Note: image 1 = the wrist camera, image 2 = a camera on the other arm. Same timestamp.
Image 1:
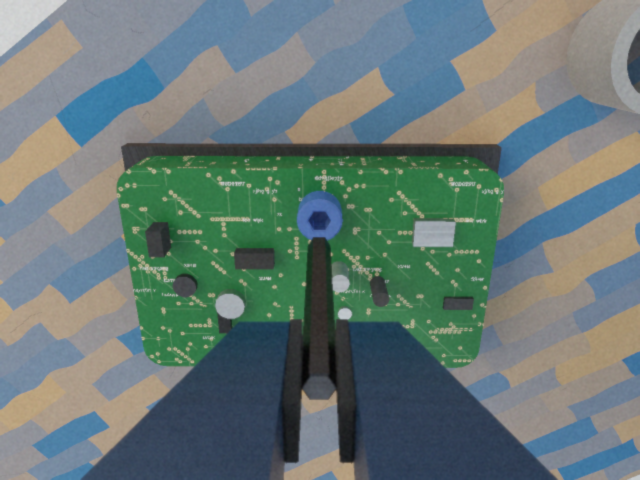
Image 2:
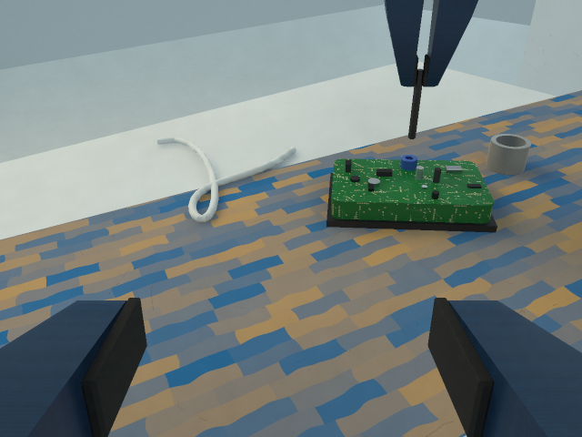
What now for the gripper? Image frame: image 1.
It's lined up and straight, so push it straight in.
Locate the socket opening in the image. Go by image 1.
x=319, y=221
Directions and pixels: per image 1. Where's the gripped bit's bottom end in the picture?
x=319, y=245
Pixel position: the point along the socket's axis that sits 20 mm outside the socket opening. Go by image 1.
x=318, y=260
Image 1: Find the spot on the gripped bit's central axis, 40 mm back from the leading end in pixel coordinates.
x=319, y=381
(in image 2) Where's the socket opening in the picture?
x=409, y=157
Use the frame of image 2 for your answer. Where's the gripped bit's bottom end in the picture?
x=411, y=138
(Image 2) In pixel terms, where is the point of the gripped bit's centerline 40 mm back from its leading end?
x=419, y=71
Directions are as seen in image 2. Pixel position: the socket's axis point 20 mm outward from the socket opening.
x=412, y=127
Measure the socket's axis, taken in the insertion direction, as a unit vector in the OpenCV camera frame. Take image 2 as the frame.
[0.04, 0.84, 0.54]
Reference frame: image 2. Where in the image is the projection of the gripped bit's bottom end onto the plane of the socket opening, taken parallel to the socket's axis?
x=409, y=157
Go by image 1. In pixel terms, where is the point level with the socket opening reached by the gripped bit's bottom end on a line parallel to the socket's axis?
x=319, y=221
